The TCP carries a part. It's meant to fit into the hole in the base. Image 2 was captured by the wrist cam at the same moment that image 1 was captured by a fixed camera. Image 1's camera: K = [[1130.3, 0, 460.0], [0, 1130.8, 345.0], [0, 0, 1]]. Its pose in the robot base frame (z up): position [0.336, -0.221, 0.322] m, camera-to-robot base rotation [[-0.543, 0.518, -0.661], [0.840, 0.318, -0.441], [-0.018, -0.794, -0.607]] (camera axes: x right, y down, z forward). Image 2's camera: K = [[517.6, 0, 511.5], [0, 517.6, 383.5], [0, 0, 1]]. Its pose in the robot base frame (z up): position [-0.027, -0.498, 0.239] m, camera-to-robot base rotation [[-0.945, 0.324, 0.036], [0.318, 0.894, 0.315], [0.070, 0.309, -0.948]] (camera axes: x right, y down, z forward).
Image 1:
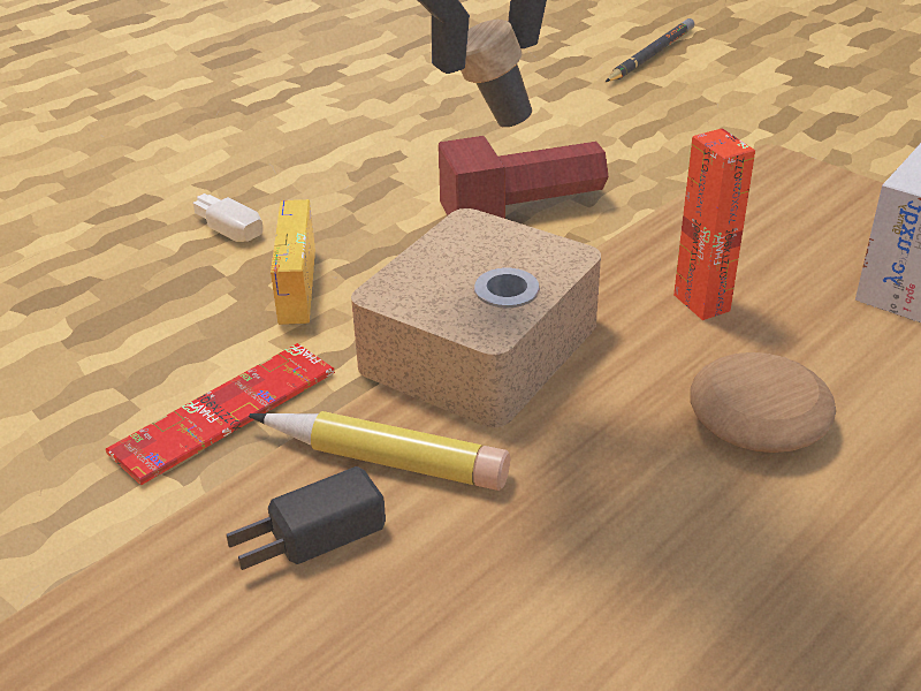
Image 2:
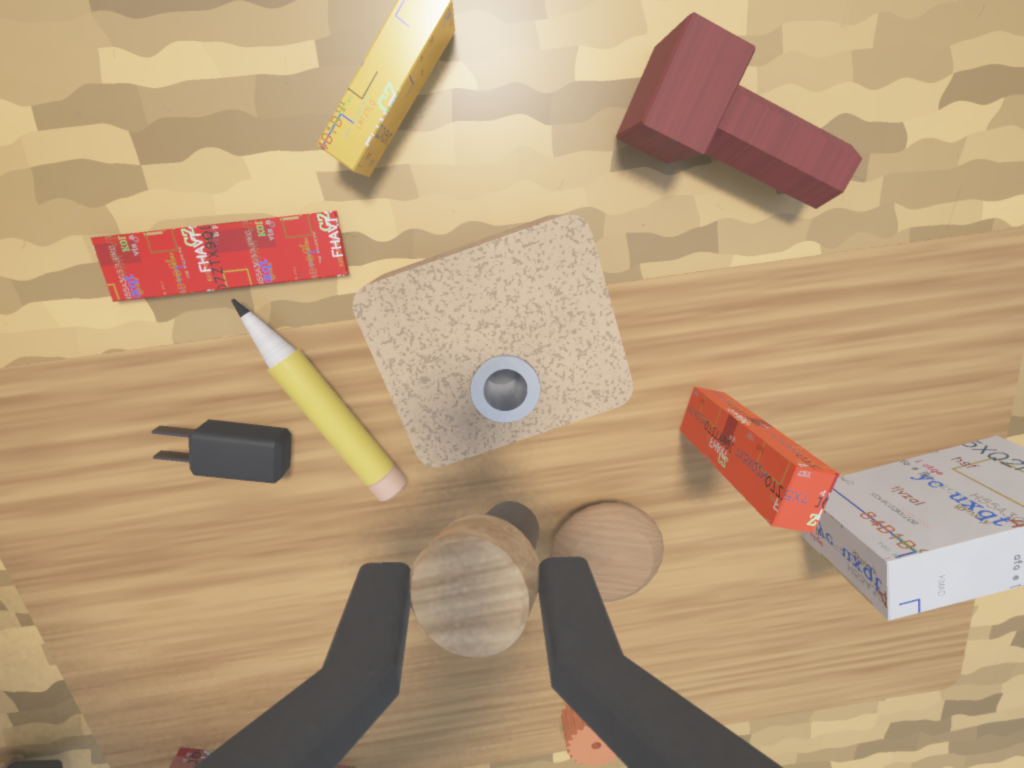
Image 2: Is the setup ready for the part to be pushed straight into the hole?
No. Tilt the part's back end 16° to the right and 15° further from the camera, pivoting on its leading end. Move the part 4.5 mm to the right and 7.5 mm nearer to the camera. Then push it straight in.
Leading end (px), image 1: (515, 116)
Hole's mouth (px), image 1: (506, 285)
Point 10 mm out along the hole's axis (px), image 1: (507, 266)
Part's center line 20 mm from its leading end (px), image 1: (496, 72)
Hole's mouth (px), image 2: (505, 390)
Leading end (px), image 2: (511, 528)
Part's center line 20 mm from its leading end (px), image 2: (489, 562)
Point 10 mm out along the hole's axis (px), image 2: (507, 398)
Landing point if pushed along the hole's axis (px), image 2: (497, 409)
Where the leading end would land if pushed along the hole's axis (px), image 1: (512, 296)

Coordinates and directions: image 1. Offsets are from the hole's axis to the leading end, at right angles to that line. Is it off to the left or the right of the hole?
right

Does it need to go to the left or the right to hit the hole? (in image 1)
left

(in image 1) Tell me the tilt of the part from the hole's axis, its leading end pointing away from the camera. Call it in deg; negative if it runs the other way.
+3

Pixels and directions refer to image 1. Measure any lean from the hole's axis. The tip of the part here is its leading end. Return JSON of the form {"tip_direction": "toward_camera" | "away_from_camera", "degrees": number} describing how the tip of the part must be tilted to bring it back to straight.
{"tip_direction": "toward_camera", "degrees": 3}
